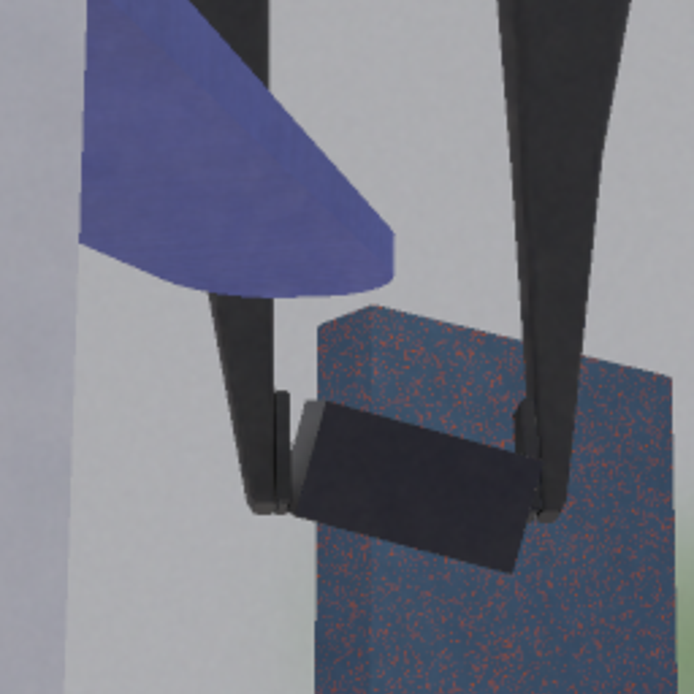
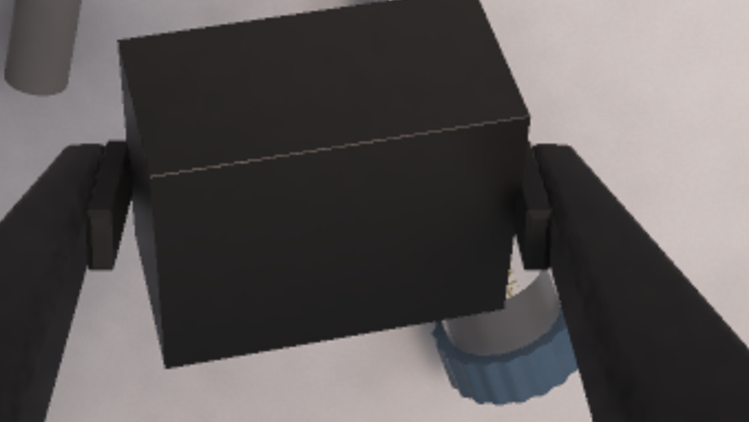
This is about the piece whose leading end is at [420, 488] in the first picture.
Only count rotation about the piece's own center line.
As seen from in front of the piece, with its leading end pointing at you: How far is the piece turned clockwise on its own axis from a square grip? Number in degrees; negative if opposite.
13

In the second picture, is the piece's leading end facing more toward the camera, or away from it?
Away
